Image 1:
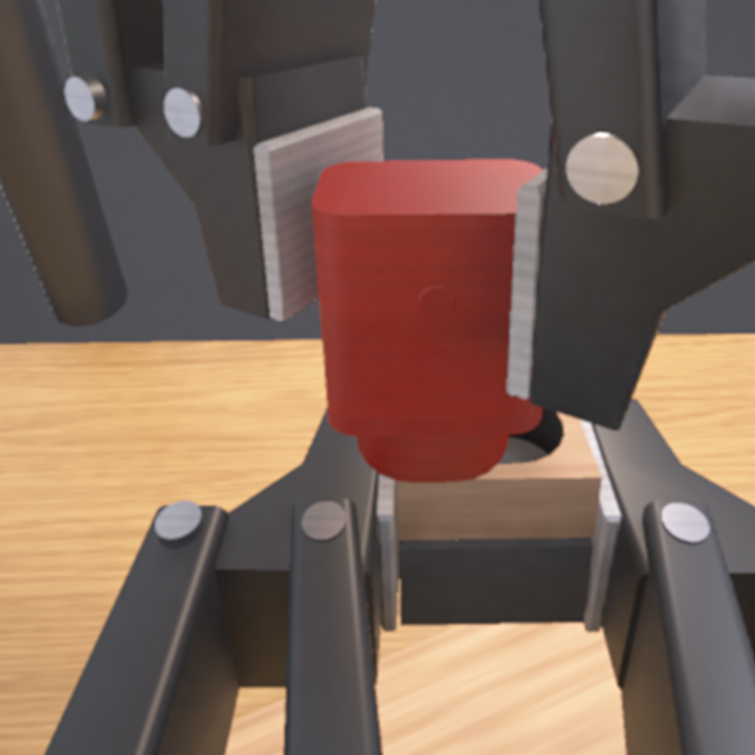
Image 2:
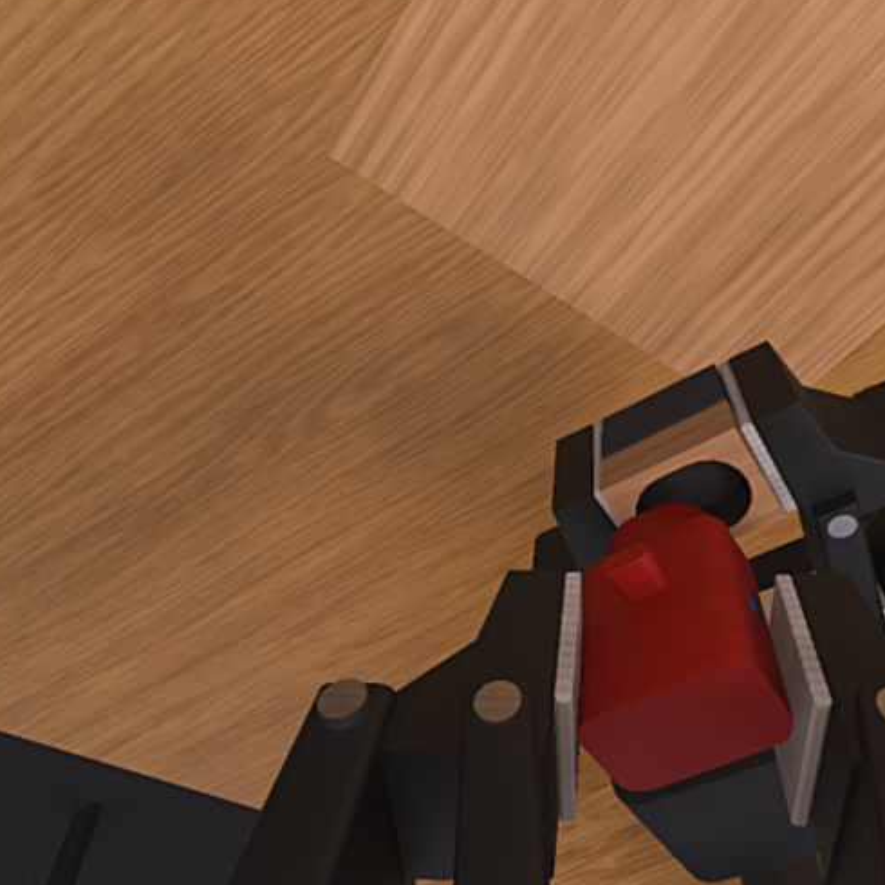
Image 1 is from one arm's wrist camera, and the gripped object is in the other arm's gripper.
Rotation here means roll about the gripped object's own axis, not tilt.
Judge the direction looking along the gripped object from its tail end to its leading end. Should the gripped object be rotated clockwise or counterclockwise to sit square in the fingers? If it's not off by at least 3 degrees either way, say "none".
clockwise
